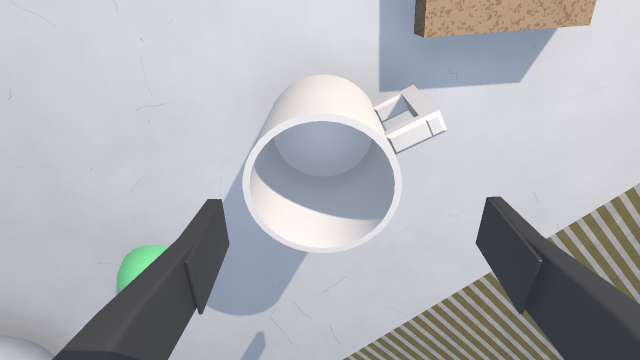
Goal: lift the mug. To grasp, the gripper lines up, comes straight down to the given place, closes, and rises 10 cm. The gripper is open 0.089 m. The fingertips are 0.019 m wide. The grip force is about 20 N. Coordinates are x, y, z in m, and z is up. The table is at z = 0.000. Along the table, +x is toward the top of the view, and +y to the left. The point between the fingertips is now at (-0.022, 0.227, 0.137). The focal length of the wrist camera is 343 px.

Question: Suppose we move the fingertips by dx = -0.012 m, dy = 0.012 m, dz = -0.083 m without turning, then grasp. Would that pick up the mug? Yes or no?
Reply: Yes

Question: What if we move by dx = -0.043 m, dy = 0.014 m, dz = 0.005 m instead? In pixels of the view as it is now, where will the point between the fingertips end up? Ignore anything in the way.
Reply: (314, 318)

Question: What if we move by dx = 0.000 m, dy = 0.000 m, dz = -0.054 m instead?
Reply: (344, 158)

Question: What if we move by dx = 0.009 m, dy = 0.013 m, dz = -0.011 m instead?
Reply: (317, 184)

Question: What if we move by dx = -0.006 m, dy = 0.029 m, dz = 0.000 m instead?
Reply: (269, 234)
